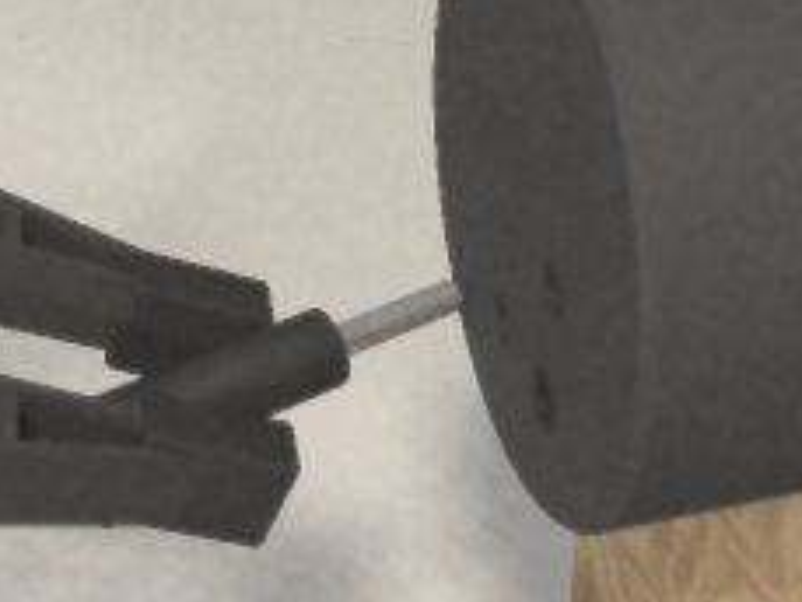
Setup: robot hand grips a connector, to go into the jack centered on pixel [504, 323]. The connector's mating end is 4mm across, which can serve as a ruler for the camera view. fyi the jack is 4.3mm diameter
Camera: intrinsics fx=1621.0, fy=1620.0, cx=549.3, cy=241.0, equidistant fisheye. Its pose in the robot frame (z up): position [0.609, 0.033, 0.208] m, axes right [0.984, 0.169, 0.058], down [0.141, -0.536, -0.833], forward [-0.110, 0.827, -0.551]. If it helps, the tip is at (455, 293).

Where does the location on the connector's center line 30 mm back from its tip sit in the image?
(235, 385)
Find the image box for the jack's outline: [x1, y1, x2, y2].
[498, 304, 509, 342]
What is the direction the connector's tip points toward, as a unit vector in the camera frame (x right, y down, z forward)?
[0.77, -0.32, 0.56]
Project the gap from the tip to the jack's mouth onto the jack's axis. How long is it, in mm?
2.4 mm
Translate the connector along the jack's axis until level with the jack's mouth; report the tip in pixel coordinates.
(474, 290)
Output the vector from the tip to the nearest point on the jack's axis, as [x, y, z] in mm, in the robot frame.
[5.3, -9.7, 3.1]
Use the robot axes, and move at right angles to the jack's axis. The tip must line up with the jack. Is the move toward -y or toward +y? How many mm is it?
-y, 9.7 mm
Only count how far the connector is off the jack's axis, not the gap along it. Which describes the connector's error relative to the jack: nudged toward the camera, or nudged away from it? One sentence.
It's nudged away from the camera.
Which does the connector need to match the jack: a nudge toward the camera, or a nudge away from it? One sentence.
It needs a nudge toward the camera.
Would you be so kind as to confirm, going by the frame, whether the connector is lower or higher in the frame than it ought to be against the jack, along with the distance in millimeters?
Higher, 4.2 mm
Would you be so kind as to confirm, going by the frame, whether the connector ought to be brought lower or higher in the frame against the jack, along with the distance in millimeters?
Lower, 4.2 mm
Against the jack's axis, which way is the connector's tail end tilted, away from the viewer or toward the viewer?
Toward
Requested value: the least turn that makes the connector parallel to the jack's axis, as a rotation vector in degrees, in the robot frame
[0, 0, -21]
